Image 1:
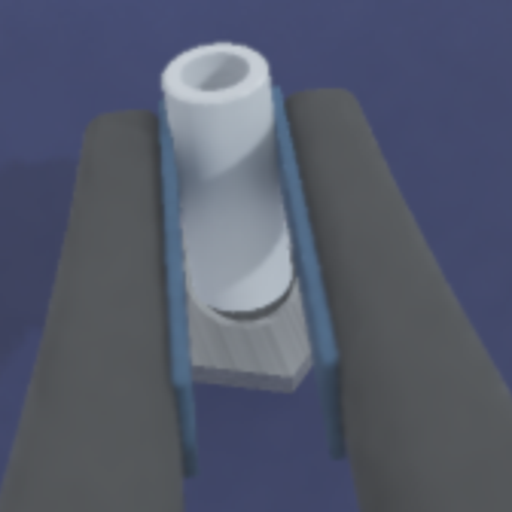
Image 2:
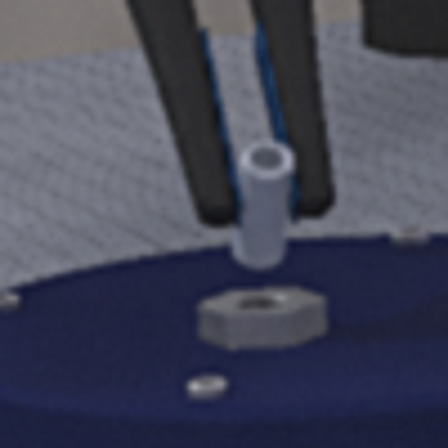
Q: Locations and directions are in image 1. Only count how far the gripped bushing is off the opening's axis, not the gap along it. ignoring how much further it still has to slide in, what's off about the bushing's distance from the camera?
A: it's too close
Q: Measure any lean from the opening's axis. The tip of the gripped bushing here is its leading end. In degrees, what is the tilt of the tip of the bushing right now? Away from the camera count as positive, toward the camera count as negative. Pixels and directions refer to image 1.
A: -33°
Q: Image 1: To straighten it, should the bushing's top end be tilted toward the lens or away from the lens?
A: Toward the lens, 33 degrees.
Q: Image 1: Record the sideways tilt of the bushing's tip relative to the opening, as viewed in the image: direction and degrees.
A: Right, 3°
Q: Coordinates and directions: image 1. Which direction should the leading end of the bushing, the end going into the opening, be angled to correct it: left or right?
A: left
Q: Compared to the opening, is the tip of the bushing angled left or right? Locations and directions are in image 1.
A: Right.
